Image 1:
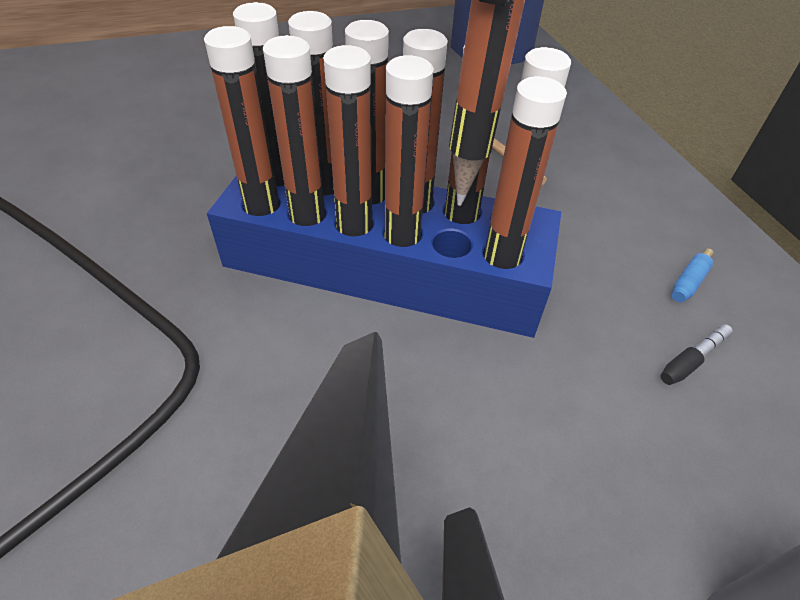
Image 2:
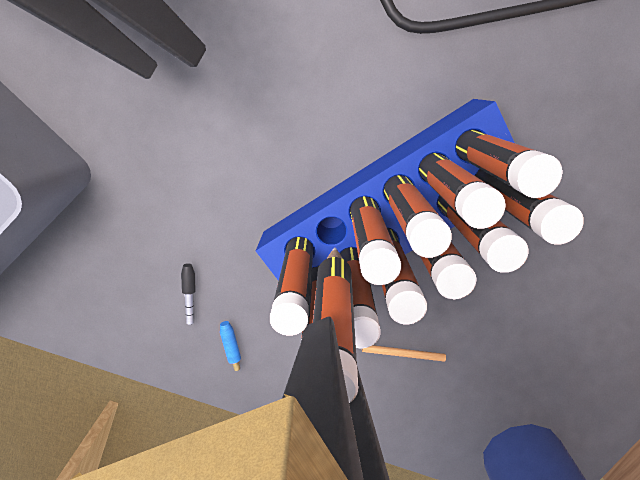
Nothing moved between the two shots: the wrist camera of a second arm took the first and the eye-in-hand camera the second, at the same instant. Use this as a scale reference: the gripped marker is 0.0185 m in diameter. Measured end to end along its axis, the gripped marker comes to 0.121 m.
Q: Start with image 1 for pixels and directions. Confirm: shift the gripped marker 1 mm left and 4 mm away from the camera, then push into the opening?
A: No. That move goes the wrong way. Swing the gripped marker's rear end 2 degrees left, pivoting on its leading end. Shift the gripped marker 1 mm left and 4 mm towards the camera. Then slide it straight in.
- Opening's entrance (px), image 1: (452, 242)
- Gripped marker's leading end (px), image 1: (459, 204)
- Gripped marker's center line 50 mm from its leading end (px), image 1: (477, 108)
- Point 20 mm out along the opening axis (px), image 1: (456, 211)
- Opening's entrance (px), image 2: (331, 231)
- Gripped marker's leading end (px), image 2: (335, 249)
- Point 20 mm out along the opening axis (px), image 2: (331, 242)
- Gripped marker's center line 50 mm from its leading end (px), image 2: (334, 288)
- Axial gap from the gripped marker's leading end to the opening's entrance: 21 mm
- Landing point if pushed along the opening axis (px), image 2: (334, 236)
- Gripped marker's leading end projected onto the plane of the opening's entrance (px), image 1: (454, 237)
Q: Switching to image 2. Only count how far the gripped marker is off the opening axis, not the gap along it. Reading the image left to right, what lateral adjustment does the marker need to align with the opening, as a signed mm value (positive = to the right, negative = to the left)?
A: -2 mm
